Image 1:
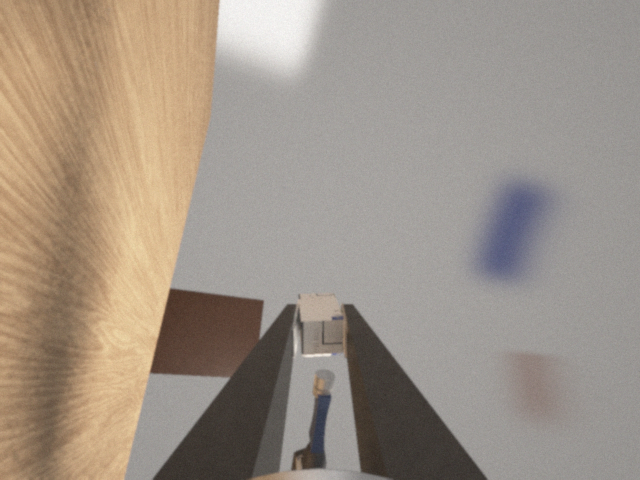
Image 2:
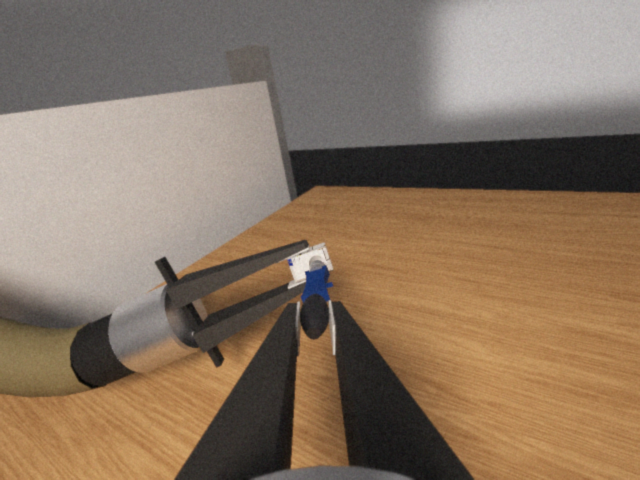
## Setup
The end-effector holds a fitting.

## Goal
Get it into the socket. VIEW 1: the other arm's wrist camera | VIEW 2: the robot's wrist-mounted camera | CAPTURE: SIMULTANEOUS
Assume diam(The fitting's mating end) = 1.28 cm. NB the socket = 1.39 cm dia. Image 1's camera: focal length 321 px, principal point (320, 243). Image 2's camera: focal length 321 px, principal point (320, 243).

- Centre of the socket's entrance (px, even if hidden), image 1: (318, 335)
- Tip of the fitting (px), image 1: (325, 374)
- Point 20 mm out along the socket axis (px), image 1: (318, 364)
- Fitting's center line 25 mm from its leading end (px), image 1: (320, 410)
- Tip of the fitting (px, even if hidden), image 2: (317, 267)
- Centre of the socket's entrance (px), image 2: (316, 263)
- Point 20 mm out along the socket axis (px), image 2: (317, 269)
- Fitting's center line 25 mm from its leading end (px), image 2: (316, 282)
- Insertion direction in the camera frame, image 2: [-0.03, -0.20, 0.98]
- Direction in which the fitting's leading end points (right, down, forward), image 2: [0.02, -0.35, 0.94]
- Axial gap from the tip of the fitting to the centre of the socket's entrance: 28.2 mm
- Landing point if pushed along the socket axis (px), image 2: (316, 258)
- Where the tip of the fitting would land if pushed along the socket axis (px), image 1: (325, 333)
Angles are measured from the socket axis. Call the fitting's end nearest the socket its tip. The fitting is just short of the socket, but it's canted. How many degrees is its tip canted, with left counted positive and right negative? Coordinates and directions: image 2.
-3°
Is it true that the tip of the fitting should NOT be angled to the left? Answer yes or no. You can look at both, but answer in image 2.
no
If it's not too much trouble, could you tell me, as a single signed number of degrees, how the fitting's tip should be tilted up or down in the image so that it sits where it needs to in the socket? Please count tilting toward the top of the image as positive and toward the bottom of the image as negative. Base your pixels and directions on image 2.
-9°
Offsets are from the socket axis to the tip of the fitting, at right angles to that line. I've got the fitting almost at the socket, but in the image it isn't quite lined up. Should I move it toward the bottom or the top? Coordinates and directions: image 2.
bottom
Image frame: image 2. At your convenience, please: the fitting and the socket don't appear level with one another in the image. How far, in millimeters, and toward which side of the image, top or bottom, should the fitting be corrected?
Toward the bottom, 4.4 mm
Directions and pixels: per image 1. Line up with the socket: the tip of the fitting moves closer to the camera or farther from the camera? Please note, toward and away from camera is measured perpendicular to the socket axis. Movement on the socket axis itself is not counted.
Closer
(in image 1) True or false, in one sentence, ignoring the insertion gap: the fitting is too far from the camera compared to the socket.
True, it is too far from the camera.
